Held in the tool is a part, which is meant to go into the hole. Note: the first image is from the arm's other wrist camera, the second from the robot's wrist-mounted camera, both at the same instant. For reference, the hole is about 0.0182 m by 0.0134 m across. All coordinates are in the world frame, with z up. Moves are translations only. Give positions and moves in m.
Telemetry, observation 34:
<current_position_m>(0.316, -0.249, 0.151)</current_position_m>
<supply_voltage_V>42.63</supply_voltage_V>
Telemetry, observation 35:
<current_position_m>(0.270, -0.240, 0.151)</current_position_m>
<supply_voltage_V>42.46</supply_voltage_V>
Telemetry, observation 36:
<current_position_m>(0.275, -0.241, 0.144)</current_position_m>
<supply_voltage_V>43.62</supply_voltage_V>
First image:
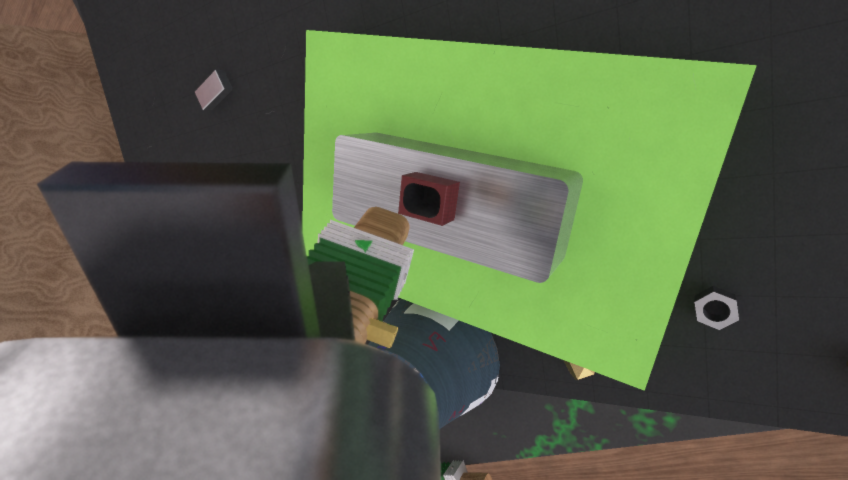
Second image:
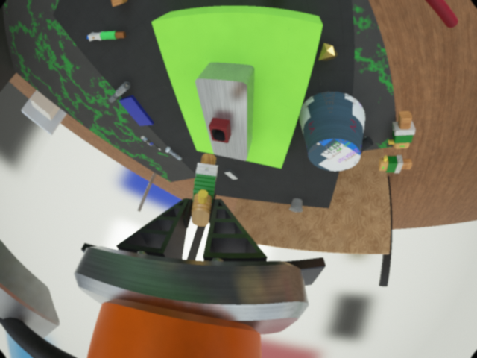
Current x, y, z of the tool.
(0.275, -0.241, 0.144)
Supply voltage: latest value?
43.62 V
